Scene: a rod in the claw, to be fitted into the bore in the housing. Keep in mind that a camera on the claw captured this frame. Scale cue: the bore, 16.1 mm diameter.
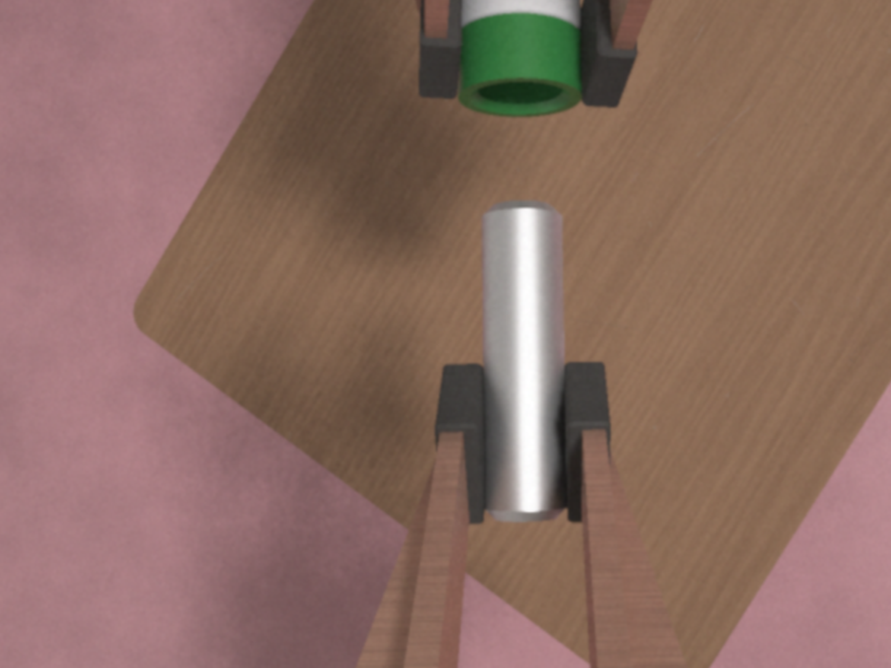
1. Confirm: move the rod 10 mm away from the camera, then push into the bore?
Yes. It's already straight, so go ahead.
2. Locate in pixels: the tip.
(521, 206)
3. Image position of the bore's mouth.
(520, 98)
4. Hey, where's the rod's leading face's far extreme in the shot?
(521, 212)
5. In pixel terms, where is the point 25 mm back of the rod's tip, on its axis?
(523, 349)
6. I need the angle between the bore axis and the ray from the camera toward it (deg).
72
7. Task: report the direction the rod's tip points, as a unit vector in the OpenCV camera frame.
[-0.02, -0.99, 0.12]
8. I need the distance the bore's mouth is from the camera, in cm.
19.4 cm
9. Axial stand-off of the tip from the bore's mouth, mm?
23 mm
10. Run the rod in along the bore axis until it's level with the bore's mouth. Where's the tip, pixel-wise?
(520, 81)
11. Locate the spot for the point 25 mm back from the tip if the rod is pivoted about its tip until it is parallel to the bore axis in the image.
(523, 349)
